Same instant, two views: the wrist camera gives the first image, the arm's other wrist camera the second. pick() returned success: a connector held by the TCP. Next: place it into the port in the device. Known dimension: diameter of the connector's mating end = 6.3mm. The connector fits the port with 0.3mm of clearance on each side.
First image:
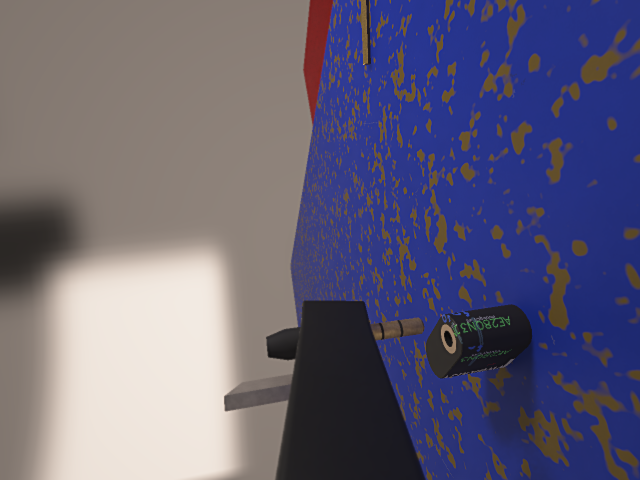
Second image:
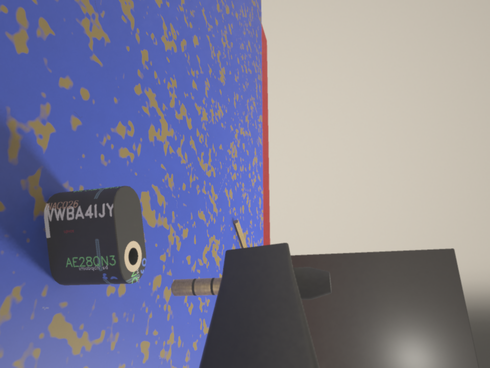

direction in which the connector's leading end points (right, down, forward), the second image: [-0.97, 0.10, 0.23]
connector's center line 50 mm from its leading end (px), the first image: (295, 343)
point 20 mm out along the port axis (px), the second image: (179, 254)
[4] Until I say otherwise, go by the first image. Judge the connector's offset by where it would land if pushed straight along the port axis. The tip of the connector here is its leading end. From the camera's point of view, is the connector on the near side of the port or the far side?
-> The near side.
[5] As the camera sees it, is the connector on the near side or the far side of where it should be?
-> the near side
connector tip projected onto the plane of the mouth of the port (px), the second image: (138, 288)
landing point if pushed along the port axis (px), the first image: (457, 319)
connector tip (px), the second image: (173, 287)
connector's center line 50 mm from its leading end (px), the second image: (300, 283)
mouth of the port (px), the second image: (133, 256)
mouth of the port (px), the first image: (448, 338)
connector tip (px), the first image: (421, 325)
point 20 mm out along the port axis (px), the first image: (404, 346)
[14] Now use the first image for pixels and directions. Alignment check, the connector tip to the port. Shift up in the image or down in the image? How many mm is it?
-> down, 6.8 mm
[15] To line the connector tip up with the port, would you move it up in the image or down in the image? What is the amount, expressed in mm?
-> down, 6.8 mm
